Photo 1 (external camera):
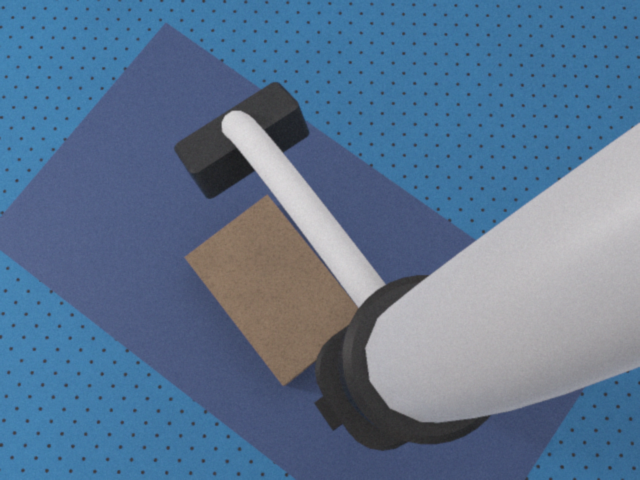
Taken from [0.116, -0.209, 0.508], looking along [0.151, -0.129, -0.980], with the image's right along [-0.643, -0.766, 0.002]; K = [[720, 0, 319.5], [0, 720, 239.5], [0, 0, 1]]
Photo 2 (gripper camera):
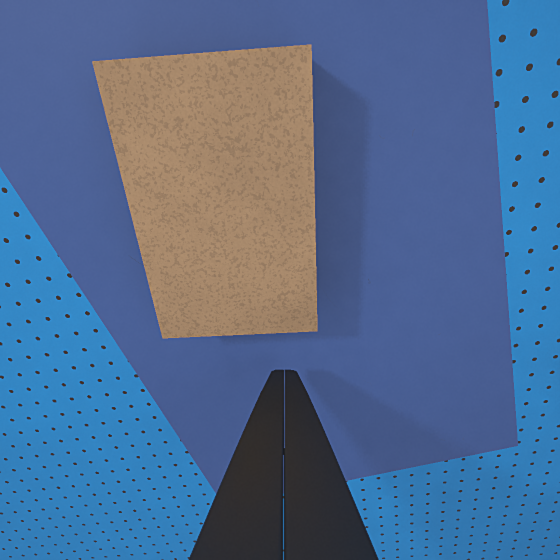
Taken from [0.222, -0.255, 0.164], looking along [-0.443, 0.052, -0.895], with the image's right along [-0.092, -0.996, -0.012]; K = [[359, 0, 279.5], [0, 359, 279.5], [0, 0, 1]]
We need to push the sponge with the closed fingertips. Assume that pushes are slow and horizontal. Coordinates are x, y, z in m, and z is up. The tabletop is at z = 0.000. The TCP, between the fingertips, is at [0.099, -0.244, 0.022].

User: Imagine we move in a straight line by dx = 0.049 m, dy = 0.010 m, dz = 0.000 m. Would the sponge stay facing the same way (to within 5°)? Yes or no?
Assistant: Yes
